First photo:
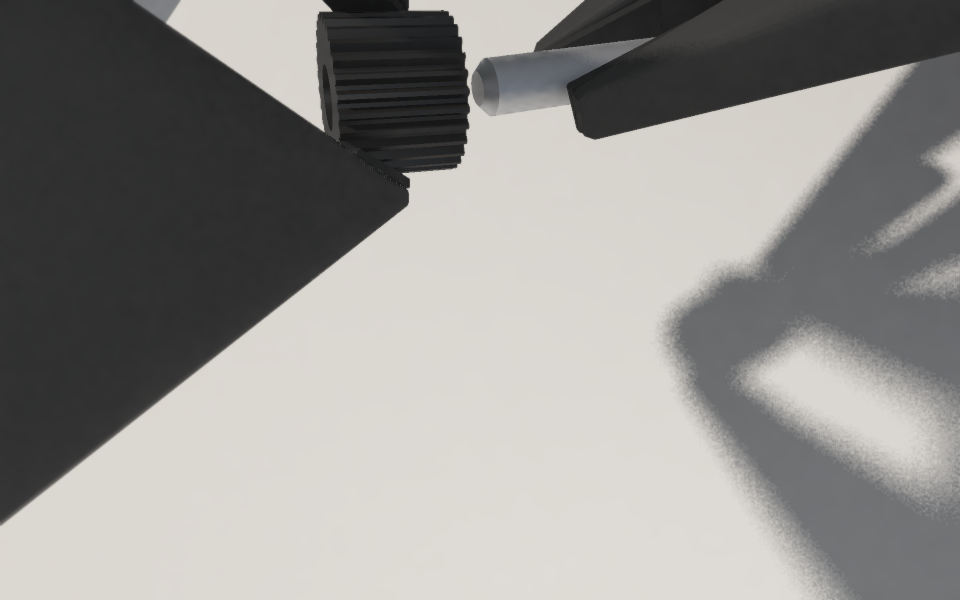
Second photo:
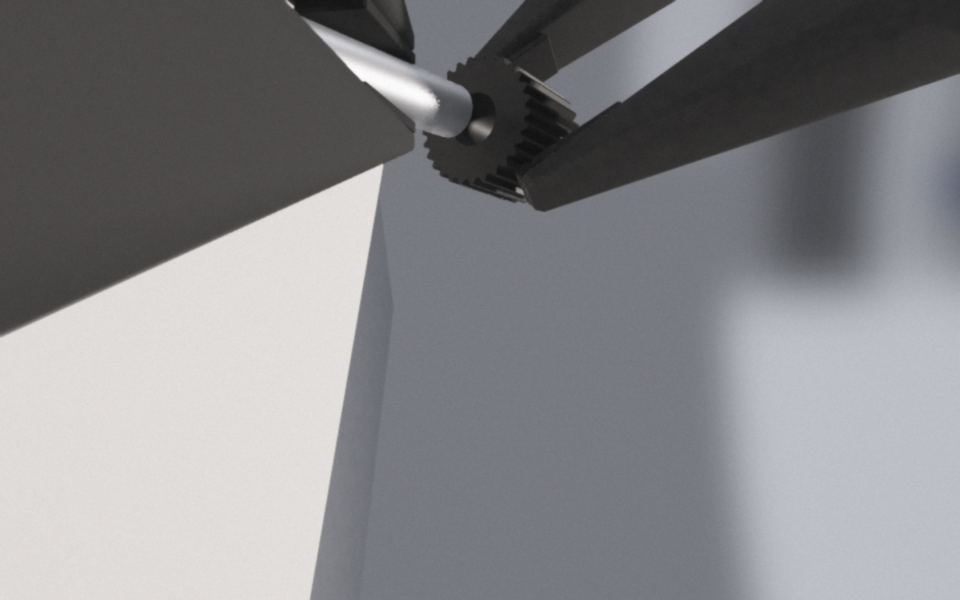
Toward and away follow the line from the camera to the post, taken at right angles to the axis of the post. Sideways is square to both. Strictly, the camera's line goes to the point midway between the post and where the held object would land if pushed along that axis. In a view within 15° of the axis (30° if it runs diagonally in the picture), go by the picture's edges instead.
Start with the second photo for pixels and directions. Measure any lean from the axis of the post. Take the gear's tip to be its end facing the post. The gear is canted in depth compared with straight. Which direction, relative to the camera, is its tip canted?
Away from the camera

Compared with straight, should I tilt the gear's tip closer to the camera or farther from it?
Closer to the camera.

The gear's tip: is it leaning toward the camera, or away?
away

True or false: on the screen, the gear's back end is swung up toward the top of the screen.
False

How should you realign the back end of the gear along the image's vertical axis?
Tilt it up
